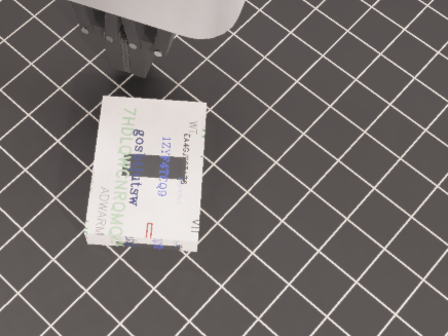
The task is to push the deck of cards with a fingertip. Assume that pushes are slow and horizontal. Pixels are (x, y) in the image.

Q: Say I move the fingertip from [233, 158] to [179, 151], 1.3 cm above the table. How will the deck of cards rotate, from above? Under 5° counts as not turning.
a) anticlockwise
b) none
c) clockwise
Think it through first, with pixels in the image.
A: In the image, it goes mostly left.
The center of mass is at [148, 171].
The push's line passes above the center of mass.
Pushing left, above the center of mass, turns it counterclockwise.
Answer: a
